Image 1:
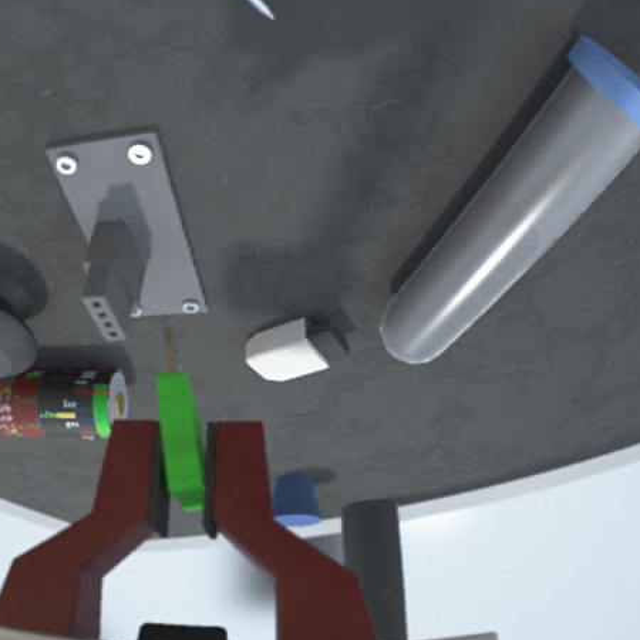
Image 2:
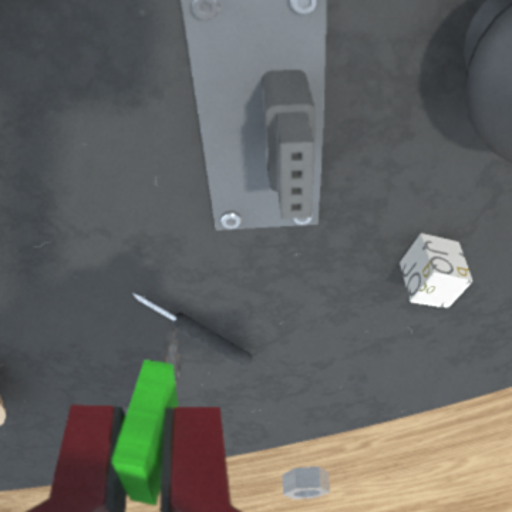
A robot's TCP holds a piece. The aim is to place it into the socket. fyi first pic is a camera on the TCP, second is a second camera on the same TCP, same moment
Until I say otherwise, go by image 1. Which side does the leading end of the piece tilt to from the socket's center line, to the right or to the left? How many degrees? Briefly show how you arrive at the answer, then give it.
Leading end at (172, 345)
30 mm back along its center line: (189, 475)
If it were straight, that would be at (160, 473)
The difference has a component of 30.0 px to the right
At about 4.99 px/mm, that's 30.0 / 4.99 = 6.0 mm
Its tail end leans asin(6.0 / 30) = 12° that way, so its leading end points to the left
So: left, 12 degrees
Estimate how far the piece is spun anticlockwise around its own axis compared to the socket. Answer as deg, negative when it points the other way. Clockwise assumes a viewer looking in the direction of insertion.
-5
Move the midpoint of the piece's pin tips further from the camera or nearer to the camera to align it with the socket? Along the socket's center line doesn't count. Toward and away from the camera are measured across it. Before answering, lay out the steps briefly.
Image 1: leading end at (172, 345), socket at (104, 320)
Image 2: leading end at (175, 347), socket at (296, 183)
Let g be the gap along the axis, d the offset away from image 1's camera, and s the offset to the right in image 1
s ≈ 18.5 mm
In image 1 it looks 2.4 mm out along the axis: 0.83 g + 0.56 d - 0.04 s = 2.4
In image 2 it looks 32.6 mm out along the axis: 0.66 g - 0.65 d - 0.37 s = 32.6
Solving: g = 26.5 mm, d = -33.7 mm
So: further
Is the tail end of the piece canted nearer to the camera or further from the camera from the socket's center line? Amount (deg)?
further, 2 degrees
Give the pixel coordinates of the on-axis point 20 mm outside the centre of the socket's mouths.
(93, 377)
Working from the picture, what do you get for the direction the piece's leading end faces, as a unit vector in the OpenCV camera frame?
[-0.18, -0.85, 0.49]
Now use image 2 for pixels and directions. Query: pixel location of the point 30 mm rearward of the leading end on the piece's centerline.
(142, 463)
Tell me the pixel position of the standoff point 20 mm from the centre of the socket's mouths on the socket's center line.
(306, 249)
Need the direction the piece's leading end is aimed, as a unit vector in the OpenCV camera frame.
[0.18, -0.75, 0.63]
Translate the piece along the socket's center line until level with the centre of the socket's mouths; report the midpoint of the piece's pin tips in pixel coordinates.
(180, 261)
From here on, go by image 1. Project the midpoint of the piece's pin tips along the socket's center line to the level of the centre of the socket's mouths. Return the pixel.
(183, 258)
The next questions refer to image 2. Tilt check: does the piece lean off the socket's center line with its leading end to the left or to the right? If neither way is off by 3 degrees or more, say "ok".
right
